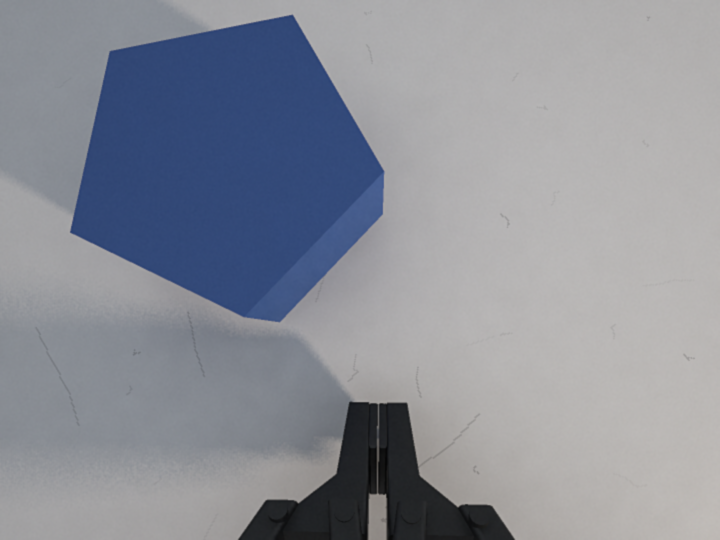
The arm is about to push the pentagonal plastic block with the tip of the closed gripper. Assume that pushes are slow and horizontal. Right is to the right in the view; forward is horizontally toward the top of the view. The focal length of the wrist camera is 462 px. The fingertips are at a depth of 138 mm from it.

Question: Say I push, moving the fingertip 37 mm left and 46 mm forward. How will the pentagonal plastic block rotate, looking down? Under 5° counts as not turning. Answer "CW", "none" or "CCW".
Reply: CW

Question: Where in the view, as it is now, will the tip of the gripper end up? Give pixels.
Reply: [261, 277]

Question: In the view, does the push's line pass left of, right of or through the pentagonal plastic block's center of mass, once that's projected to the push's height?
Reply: Left of it
